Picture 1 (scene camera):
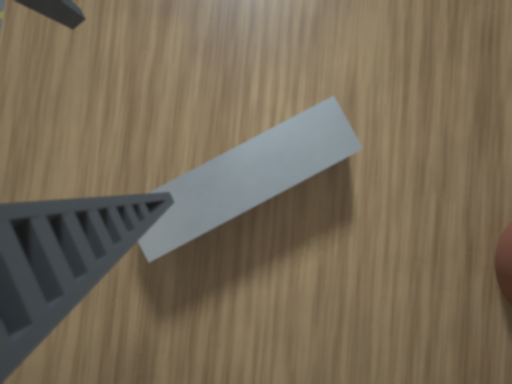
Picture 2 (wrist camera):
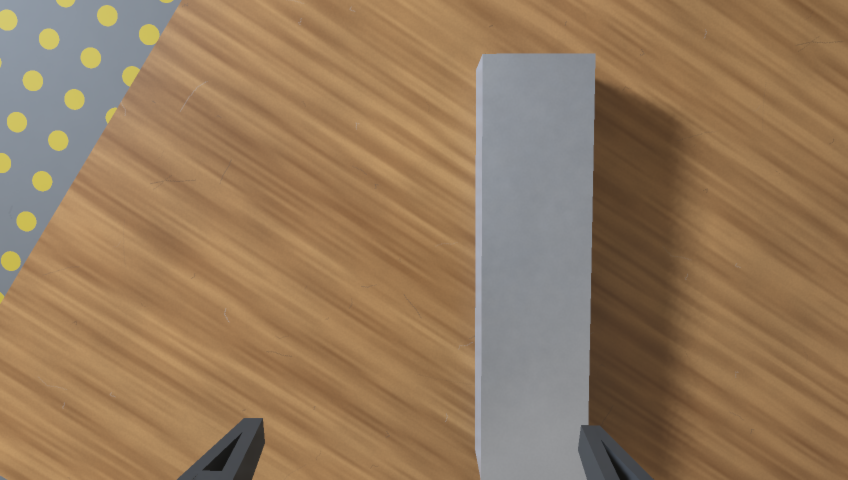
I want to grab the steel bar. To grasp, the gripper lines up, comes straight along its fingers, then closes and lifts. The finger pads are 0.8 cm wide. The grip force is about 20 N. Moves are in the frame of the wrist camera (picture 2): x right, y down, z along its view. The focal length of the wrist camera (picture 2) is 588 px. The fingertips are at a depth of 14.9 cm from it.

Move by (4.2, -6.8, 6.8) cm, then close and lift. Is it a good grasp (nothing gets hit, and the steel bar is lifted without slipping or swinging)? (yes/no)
no

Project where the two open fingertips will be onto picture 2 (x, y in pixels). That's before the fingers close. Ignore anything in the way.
(427, 185) and (644, 190)

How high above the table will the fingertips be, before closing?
2.2 cm
